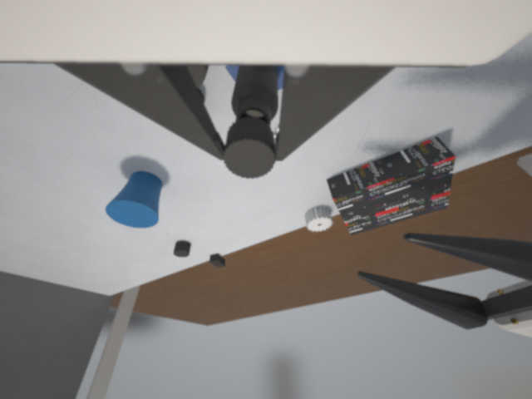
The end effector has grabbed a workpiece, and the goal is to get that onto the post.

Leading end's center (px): (250, 138)
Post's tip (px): (253, 123)
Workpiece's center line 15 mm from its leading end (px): (249, 154)
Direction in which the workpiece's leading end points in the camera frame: [-0.01, -0.78, 0.62]
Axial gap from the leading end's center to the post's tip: 21 mm
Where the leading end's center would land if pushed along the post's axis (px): (252, 118)
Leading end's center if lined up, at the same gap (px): (251, 143)
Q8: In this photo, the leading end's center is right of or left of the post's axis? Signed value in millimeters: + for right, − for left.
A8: -1
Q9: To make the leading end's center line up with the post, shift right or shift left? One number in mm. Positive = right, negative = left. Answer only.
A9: +1
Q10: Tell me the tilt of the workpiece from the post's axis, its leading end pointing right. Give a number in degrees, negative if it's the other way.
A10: -2
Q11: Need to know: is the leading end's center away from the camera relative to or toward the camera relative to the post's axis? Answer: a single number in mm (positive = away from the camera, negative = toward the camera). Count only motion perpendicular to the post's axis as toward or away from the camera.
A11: -4
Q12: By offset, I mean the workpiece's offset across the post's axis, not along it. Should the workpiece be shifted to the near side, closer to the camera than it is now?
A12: No
